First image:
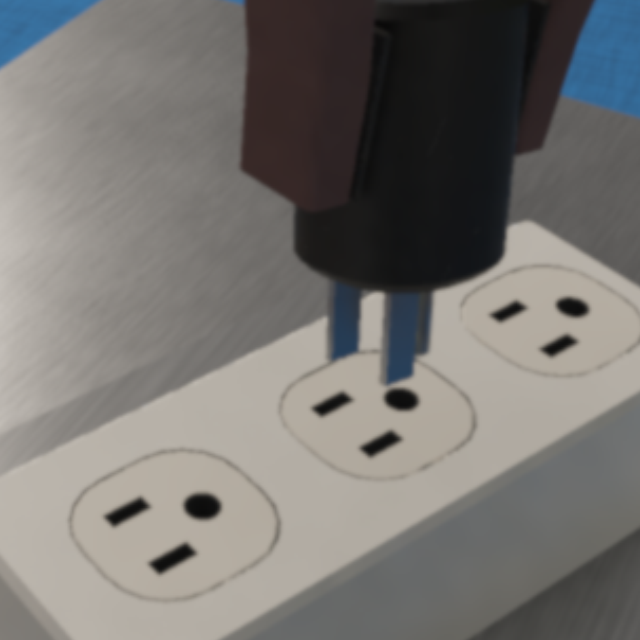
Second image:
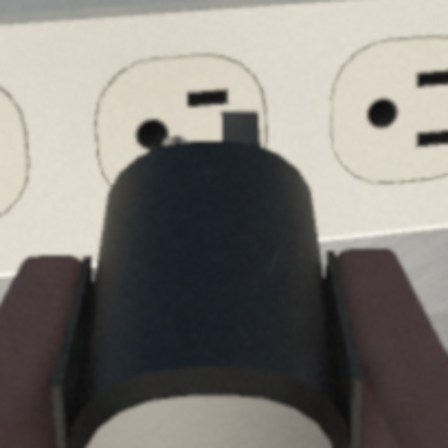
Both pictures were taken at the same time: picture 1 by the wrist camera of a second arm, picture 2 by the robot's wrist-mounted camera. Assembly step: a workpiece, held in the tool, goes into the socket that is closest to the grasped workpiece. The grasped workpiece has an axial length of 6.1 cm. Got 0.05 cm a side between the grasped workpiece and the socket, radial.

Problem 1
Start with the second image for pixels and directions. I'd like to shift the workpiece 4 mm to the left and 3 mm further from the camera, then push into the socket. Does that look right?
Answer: No. Swing the workpiece's tail end 11° to the right and 12° nearer to the camera, pivoting on its tip. Then make that move, and push it straight in.
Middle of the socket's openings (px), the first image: (377, 412)
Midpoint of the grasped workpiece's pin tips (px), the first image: (390, 361)
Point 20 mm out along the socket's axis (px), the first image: (391, 325)
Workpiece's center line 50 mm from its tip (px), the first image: (408, 61)
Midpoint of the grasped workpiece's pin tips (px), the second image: (210, 144)
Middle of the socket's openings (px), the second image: (182, 131)
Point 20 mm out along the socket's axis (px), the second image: (194, 175)
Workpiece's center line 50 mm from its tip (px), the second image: (209, 393)
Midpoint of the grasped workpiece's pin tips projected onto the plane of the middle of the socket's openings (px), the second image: (199, 110)
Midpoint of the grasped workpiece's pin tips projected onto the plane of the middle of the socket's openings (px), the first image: (379, 431)
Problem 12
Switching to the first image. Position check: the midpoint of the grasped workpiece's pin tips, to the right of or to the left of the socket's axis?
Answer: Right
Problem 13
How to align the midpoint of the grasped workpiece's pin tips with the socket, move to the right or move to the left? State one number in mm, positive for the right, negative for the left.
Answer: -1
